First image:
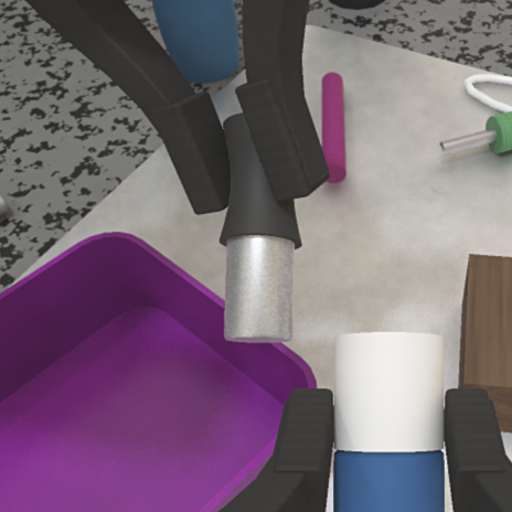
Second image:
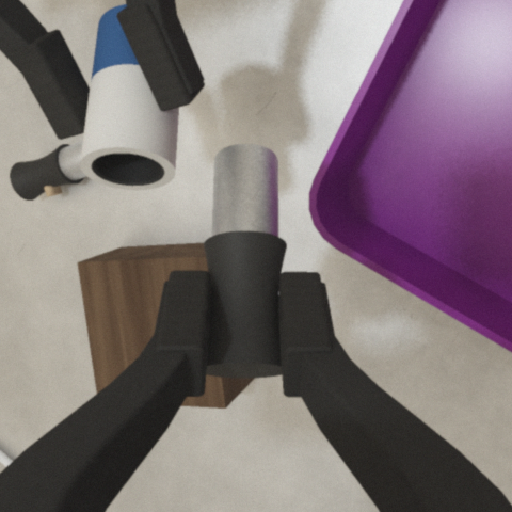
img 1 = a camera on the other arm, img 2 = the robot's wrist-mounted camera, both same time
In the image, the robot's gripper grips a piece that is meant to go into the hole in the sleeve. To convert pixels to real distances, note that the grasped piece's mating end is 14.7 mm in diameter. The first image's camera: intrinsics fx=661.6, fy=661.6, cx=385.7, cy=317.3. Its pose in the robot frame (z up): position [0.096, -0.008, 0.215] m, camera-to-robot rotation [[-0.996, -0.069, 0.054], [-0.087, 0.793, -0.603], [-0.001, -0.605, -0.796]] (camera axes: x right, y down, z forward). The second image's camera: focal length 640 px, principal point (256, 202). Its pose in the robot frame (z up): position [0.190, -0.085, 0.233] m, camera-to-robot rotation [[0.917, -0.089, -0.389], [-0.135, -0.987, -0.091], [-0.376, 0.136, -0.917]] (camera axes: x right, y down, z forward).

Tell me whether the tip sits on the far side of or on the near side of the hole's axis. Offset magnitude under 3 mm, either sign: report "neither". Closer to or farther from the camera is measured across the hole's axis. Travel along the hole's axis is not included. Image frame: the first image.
far side
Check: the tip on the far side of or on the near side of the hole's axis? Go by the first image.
far side
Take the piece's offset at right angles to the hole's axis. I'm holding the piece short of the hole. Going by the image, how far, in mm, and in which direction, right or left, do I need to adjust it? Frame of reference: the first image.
27.4 mm, right
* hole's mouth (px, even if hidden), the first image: (388, 337)
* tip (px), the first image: (258, 340)
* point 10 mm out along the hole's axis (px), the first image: (388, 290)
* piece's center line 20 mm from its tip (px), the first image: (260, 249)
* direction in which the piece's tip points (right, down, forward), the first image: [0.00, 0.99, -0.13]
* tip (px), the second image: (246, 158)
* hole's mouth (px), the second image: (128, 170)
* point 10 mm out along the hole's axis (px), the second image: (124, 208)
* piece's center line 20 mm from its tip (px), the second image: (245, 240)
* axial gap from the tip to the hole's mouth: 0.2 mm
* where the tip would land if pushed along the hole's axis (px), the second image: (246, 158)
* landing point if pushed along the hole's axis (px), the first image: (258, 340)
